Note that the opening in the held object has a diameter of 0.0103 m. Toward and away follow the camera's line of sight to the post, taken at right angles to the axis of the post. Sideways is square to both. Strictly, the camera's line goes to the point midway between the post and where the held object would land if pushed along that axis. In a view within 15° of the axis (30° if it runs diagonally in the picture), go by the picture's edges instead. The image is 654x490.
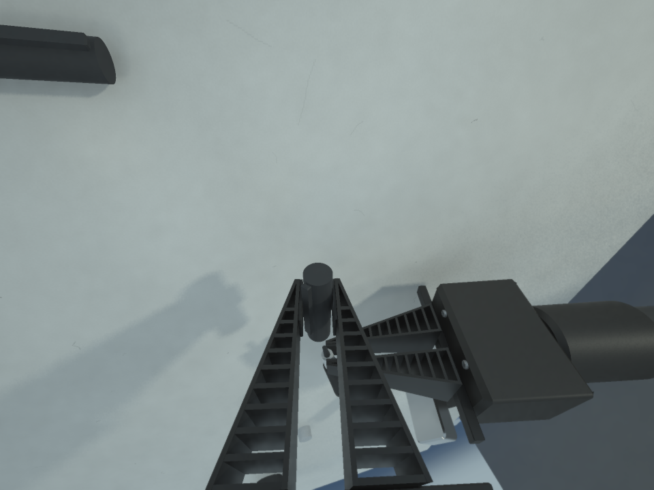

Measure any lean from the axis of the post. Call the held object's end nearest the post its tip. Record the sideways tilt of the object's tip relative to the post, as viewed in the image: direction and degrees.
Left, 10°
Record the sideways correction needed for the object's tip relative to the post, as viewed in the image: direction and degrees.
Right, 10°
